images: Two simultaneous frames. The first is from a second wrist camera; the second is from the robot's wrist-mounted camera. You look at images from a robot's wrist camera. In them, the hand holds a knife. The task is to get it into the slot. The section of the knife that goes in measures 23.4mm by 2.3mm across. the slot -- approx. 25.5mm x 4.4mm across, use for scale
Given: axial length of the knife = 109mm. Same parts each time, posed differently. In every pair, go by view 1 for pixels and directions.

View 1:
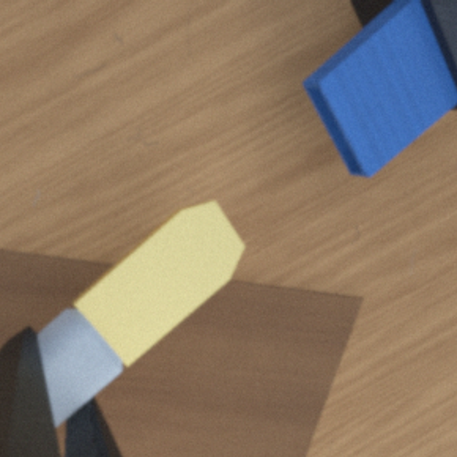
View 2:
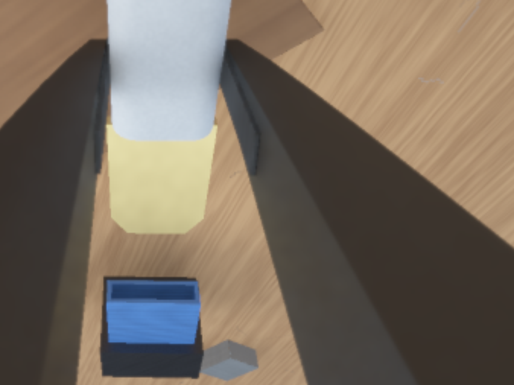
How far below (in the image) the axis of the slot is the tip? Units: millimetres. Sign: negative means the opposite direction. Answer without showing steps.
0.0
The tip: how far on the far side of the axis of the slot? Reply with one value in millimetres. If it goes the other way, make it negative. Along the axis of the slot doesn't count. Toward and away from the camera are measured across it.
0.0
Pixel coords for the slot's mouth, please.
(335, 131)

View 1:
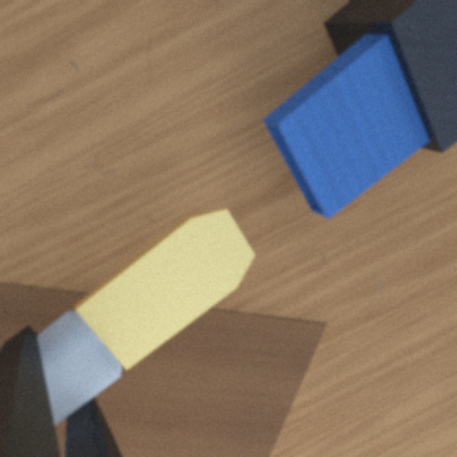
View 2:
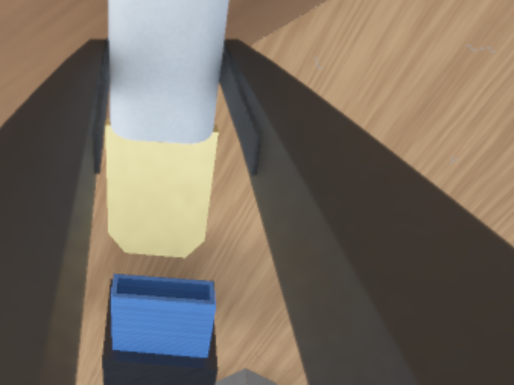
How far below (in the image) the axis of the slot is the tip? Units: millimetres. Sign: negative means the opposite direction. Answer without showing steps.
3.2
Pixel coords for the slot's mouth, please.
(295, 170)

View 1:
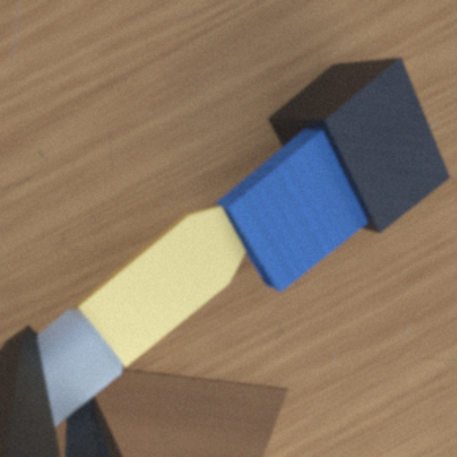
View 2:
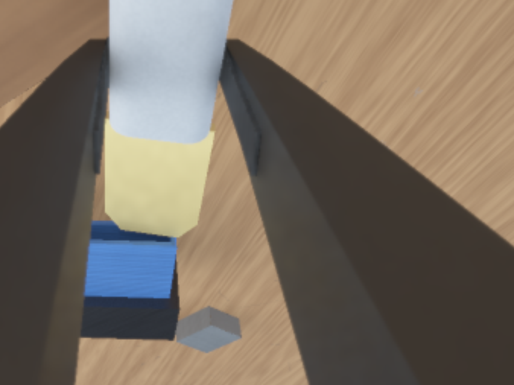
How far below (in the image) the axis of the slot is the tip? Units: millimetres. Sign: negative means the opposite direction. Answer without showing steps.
-6.4
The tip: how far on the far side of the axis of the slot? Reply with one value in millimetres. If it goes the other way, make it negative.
-3.1
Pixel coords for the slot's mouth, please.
(248, 248)
